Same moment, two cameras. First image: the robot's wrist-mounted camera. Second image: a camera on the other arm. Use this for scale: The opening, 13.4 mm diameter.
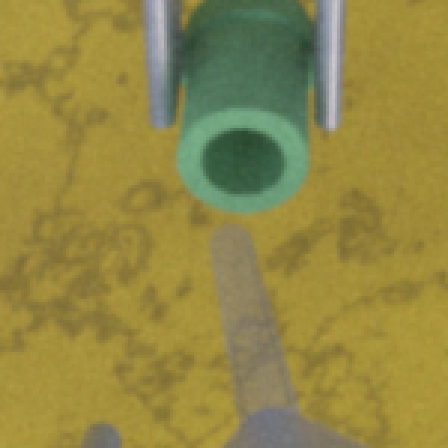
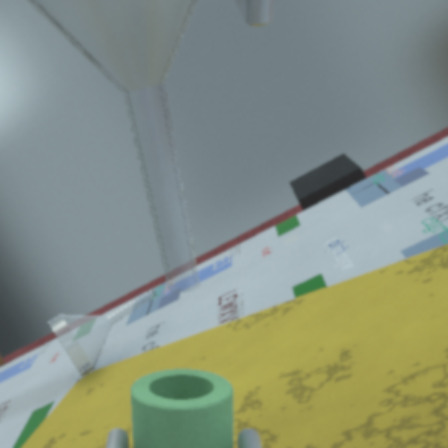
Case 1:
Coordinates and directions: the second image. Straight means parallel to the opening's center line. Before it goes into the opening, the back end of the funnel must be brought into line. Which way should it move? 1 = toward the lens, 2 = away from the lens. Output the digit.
2
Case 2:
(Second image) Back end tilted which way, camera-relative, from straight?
Toward the camera.
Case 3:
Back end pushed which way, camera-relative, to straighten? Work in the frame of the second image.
Away from the camera.
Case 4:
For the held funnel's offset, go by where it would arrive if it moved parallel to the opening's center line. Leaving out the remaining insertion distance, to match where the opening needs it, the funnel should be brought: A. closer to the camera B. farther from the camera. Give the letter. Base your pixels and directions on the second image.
B
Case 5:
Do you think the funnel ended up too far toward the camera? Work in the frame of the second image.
Yes
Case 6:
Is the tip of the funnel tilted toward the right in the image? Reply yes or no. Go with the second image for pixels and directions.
yes
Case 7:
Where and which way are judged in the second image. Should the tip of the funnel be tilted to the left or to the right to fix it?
The tip should be tilted to the left.
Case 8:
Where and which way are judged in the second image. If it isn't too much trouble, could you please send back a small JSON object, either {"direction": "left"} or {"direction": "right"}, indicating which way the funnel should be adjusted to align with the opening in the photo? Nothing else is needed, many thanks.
{"direction": "left"}
